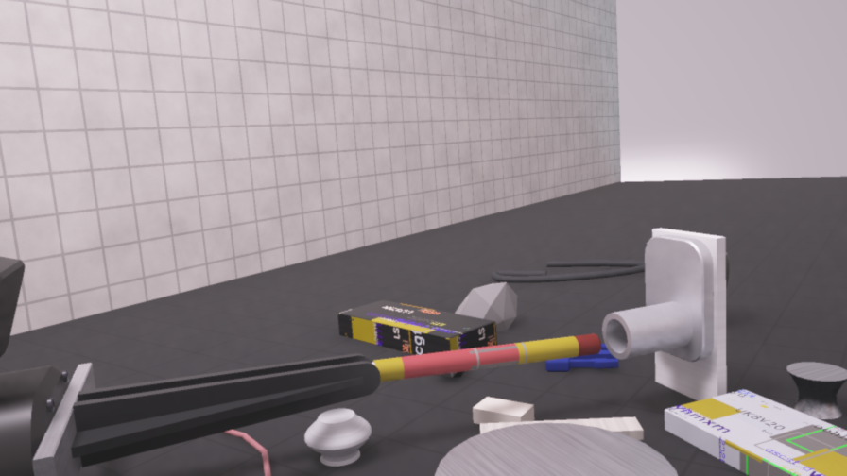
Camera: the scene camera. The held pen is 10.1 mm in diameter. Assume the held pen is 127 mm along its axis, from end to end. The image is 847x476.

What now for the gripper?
Swing the held pen's rear end 4° down in the image and 5° closer to the camera, pivoting on its leading end. Shift the held pen 12.3 mm closer to the camera. Then push it straight in.
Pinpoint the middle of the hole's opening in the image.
[616, 336]
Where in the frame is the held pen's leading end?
[597, 343]
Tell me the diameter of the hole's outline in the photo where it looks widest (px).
35
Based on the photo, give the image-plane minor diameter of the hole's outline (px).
20
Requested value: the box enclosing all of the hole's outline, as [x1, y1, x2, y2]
[606, 319, 627, 353]
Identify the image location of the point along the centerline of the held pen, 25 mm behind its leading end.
[551, 349]
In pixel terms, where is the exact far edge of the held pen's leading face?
[593, 344]
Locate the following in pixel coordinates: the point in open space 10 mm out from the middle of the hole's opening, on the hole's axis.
[599, 339]
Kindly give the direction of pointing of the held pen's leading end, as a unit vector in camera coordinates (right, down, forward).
[0.97, -0.07, 0.24]
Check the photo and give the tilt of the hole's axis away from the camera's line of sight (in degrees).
55
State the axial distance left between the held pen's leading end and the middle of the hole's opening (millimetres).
3.5
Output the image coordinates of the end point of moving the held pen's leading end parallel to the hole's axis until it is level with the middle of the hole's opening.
[603, 342]
